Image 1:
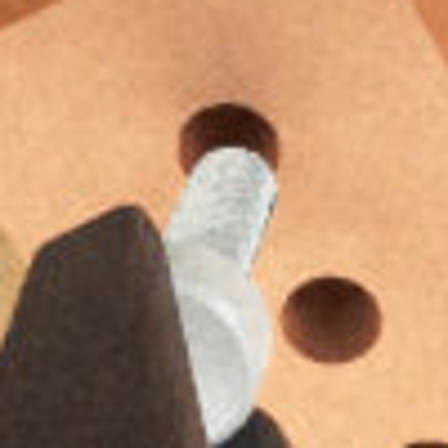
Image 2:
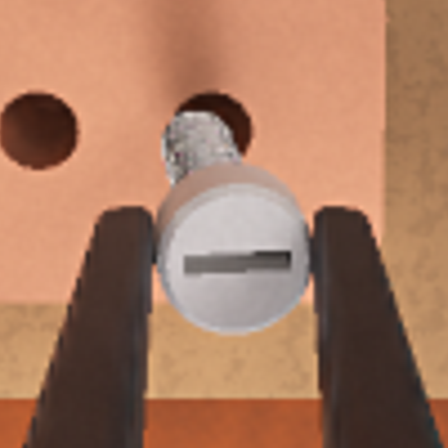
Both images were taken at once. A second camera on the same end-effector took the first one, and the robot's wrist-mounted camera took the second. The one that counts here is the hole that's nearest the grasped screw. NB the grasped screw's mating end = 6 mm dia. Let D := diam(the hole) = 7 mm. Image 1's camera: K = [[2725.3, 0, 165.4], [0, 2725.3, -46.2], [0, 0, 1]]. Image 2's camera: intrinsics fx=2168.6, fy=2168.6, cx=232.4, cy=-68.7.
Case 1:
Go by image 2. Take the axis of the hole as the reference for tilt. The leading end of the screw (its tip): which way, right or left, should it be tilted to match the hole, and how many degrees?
Right, 7°
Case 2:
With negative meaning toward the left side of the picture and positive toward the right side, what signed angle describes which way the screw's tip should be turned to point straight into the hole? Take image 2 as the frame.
+7°
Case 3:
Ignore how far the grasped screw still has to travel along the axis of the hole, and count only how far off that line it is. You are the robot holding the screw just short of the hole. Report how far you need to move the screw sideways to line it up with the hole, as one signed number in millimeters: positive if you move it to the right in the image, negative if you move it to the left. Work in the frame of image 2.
+1.3 mm
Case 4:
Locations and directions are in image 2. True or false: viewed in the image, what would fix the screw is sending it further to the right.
True
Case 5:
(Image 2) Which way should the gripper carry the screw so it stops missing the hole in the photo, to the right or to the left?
It should carry it to the right.
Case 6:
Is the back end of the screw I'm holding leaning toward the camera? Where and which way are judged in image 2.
Yes.
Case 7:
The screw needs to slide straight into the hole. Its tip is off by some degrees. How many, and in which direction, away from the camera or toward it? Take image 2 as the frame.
3 degrees, away from the camera.
